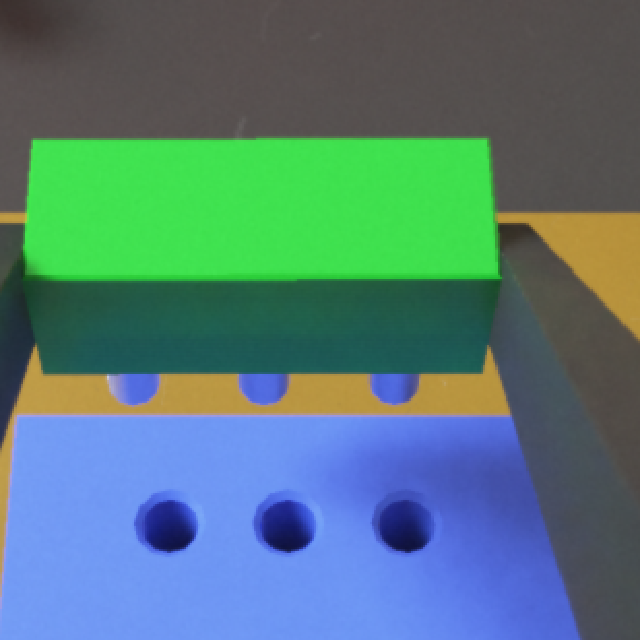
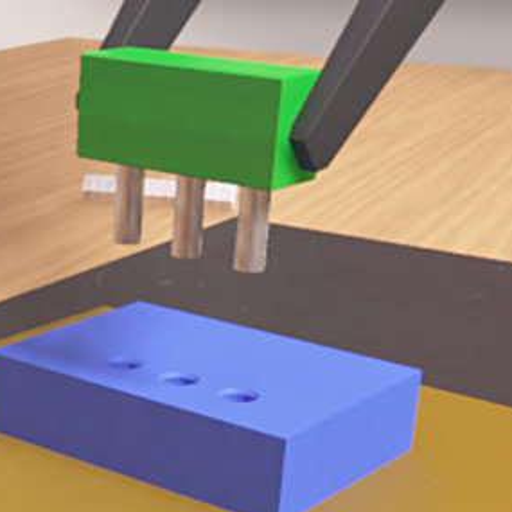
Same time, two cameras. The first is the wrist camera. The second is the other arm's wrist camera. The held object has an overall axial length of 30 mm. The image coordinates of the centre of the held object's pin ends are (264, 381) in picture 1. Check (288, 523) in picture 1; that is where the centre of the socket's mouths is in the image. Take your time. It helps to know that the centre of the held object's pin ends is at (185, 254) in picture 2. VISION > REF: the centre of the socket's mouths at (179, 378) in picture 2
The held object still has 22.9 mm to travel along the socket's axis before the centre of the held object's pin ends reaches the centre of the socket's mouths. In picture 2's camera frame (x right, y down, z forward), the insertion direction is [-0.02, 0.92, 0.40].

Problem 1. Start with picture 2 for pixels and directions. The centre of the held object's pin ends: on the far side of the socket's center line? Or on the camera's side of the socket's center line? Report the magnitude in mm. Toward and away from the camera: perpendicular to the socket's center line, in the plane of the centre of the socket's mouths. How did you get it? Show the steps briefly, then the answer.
Picture 2: bottom at (185, 254), socket at (179, 378)
Picture 1: bottom at (264, 381), socket at (288, 523)
Let g be the gap along the axis, d the offset away from picture 2's camera, and s the offset to the right in picture 2
s ≈ -0.4 mm
In picture 2 it looks 20.1 mm out along the axis: 0.95 g + 0.32 d = 20.1
In picture 1 it looks 12.8 mm out along the axis: 0.38 g - 0.75 d - 0.53 s = 12.8
Solving: g = 22.9 mm, d = -5.2 mm
Answer: 5.2 mm to the camera's side
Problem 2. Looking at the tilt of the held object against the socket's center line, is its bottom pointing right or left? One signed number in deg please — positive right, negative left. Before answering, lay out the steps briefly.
Bottom at (185, 254)
30 mm back along its center line: (200, 63)
If it were straight, that would be at (199, 63)
The difference has a component of 0.9 px right
At about 6.53 px/mm, that's 0.9 / 6.53 = 0.1 mm
Its rear end leans asin(0.1 / 30) = 0° that way
Answer: 0
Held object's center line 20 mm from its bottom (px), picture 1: (262, 272)
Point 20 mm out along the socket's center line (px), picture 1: (290, 438)
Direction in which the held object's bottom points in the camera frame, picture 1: [0.01, 0.56, 0.83]
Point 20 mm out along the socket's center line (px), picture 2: (187, 265)
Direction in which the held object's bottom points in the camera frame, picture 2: [-0.02, 0.92, 0.40]
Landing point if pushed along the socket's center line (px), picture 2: (176, 387)
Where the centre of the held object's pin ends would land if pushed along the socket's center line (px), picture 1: (264, 483)
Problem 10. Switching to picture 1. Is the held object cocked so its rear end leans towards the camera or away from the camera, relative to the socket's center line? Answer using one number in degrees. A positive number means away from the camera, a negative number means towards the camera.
0
